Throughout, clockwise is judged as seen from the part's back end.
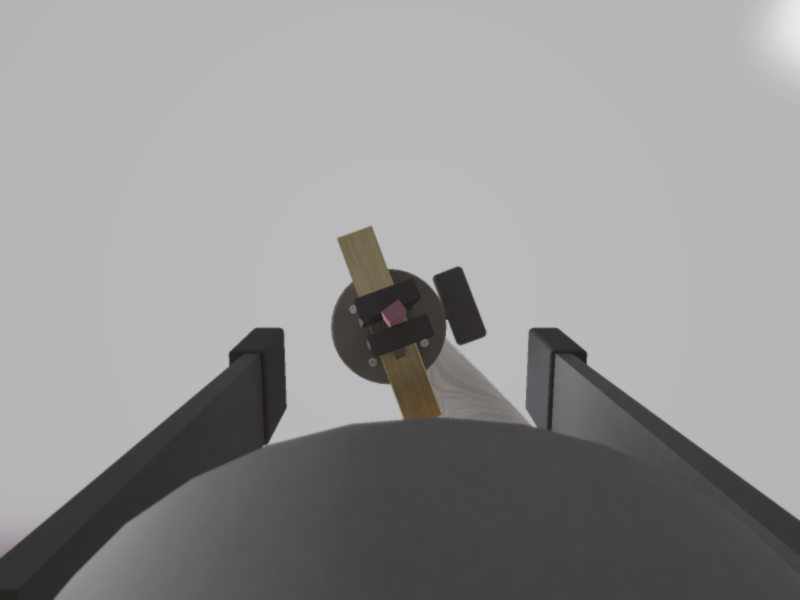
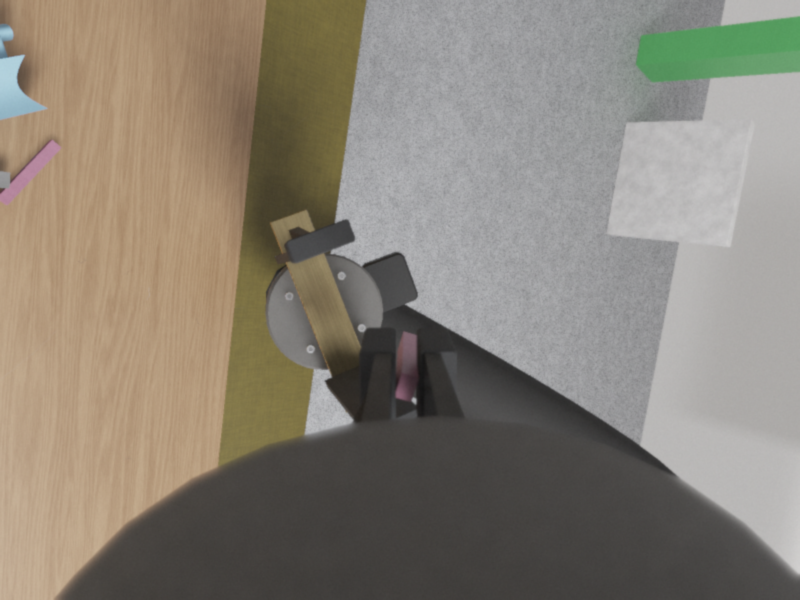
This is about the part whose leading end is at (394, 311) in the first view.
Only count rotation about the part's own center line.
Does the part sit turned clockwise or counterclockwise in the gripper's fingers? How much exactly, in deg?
16.5° clockwise

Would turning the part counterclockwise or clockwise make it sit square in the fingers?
counterclockwise
